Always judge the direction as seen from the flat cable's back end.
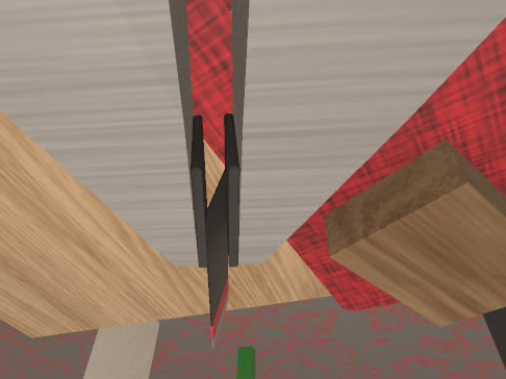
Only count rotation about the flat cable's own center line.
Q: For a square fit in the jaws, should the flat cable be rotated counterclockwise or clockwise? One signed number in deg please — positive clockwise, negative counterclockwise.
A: -16

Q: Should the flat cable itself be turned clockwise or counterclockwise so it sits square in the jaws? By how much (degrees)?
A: Counterclockwise, 16 degrees
